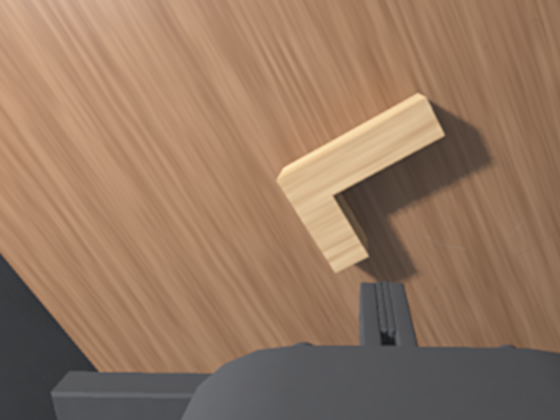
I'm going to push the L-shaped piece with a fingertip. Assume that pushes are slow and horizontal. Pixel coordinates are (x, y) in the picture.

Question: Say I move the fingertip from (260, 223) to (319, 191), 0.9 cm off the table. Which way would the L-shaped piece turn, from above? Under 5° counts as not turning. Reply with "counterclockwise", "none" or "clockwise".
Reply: none
